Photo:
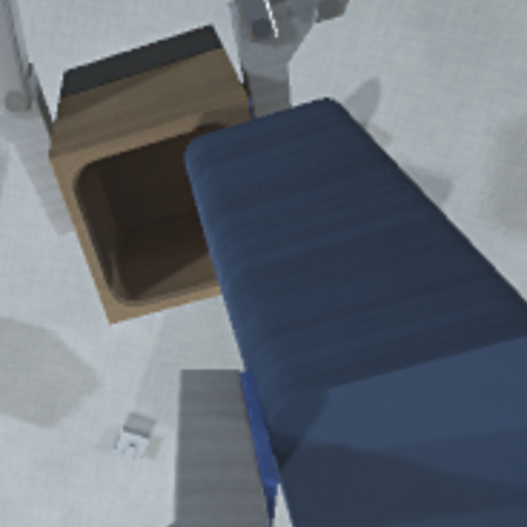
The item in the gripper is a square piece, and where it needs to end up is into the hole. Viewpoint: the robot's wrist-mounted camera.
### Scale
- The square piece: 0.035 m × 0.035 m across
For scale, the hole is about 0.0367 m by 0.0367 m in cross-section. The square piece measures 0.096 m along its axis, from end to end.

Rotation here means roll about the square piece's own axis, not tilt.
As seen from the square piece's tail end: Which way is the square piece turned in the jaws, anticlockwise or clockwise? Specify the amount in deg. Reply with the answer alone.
16.5 deg anticlockwise
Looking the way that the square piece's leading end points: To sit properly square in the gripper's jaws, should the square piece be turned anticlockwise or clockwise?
Clockwise
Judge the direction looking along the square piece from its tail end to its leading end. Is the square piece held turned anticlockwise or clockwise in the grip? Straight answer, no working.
Anticlockwise
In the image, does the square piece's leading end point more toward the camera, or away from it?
Away
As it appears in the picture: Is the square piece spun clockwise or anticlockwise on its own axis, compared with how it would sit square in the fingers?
Anticlockwise
